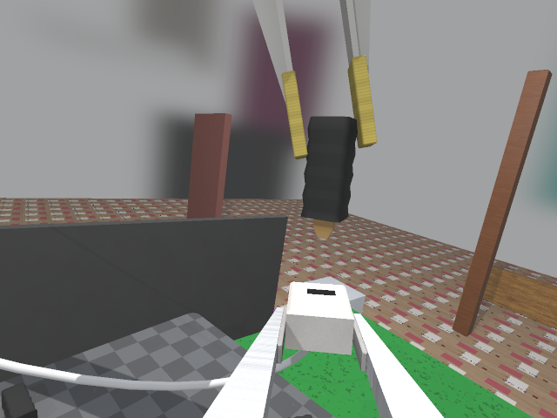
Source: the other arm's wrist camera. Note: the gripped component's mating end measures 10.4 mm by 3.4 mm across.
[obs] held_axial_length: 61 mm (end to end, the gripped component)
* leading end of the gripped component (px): (322,238)
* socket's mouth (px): (321,292)
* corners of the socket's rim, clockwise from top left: (307,288), (335,290), (336,295), (307,293)
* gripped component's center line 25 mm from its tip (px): (327,191)
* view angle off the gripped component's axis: 74°
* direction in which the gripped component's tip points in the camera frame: [-0.05, 0.98, 0.21]
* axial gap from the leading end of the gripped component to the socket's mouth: 13.6 mm
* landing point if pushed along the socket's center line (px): (321,262)

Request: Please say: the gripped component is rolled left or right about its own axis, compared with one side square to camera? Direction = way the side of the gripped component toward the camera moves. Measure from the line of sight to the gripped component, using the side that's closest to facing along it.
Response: left

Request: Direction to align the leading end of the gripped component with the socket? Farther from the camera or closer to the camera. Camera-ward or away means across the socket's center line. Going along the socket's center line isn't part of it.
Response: closer

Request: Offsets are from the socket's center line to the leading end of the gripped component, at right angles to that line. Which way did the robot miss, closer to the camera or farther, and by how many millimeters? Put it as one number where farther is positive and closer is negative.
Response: +36.1 mm

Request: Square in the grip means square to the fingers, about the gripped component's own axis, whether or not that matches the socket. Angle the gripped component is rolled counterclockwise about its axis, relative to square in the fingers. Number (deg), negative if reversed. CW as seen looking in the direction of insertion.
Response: -23

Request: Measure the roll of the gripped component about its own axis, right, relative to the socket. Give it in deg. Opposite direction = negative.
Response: -22

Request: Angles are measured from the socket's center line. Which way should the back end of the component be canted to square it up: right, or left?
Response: It should be canted left.

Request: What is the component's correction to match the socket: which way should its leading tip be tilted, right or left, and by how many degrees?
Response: Right, 2 degrees
